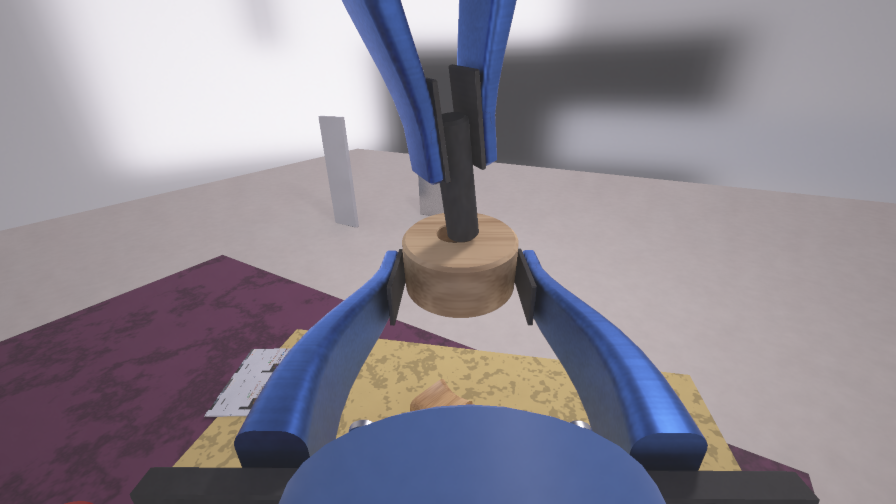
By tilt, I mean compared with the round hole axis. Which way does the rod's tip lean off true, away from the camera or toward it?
Away
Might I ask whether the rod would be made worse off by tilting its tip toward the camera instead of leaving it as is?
No
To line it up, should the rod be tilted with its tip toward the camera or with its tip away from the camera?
Tilt it 4° with its tip toward the camera.
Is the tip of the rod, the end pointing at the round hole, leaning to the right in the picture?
Yes
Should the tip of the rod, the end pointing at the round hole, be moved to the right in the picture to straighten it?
No
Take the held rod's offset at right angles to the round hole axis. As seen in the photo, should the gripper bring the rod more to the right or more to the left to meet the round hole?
It should bring it more to the left.
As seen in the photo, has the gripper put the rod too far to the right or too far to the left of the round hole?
It has put it too far to the right.
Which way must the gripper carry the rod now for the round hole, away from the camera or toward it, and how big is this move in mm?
Away from the camera, 4.0 mm.
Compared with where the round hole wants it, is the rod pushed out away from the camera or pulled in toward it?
Pulled in
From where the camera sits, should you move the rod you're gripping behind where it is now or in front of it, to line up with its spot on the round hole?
Behind
